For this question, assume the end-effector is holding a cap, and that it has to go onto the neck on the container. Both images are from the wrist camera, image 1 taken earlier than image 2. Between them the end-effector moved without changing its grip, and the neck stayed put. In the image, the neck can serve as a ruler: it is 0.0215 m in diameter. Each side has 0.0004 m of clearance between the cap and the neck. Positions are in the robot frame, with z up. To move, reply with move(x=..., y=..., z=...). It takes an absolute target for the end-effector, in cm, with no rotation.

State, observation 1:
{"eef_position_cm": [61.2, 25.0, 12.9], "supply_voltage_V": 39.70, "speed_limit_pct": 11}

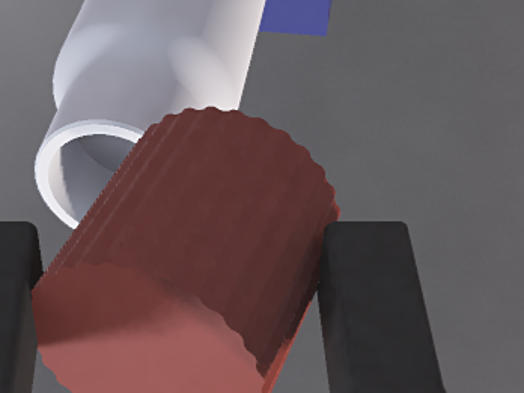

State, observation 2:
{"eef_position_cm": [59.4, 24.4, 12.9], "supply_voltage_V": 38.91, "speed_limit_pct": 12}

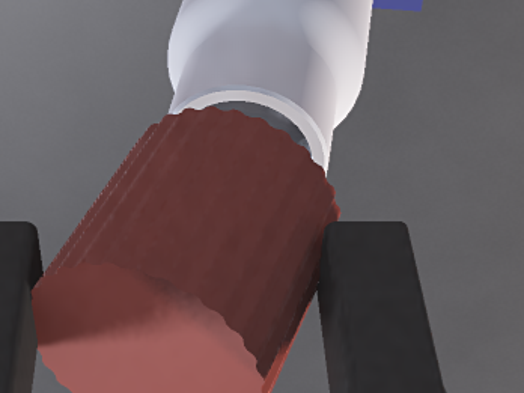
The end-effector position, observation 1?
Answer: [61.2, 25.0, 12.9]
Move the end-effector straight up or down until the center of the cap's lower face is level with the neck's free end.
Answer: move(x=59.4, y=24.4, z=11.9)
